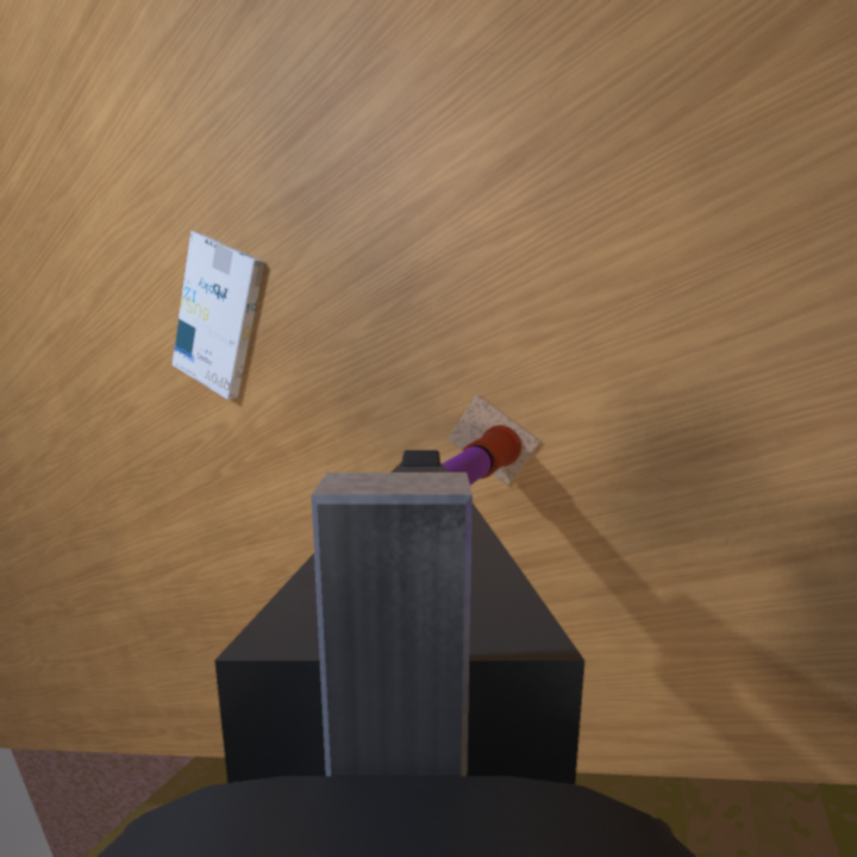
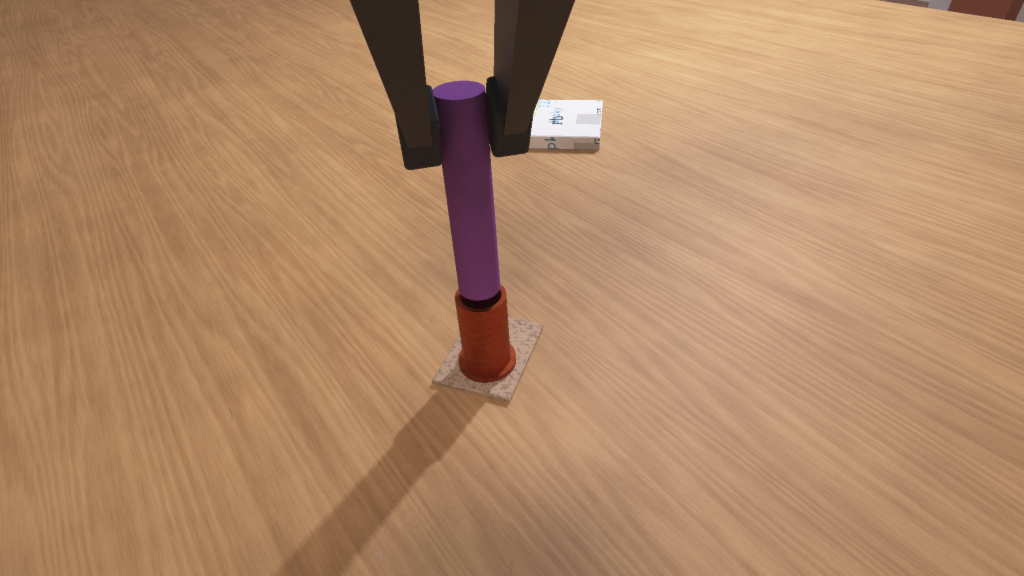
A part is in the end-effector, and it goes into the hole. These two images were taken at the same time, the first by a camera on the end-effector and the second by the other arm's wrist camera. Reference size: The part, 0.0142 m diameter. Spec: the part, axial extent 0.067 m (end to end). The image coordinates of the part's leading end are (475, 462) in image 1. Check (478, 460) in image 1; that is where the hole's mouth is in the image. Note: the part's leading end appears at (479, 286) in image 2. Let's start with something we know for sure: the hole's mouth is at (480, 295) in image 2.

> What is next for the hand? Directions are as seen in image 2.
It's lined up and straight, so guide it straight in.
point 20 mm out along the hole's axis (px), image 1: (461, 471)
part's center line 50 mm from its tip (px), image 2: (465, 149)
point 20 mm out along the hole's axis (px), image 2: (475, 247)
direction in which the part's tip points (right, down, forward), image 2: [0.05, 0.78, 0.63]
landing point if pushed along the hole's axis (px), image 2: (480, 295)
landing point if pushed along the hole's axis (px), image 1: (478, 460)

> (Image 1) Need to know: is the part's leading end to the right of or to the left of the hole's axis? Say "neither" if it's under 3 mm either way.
neither
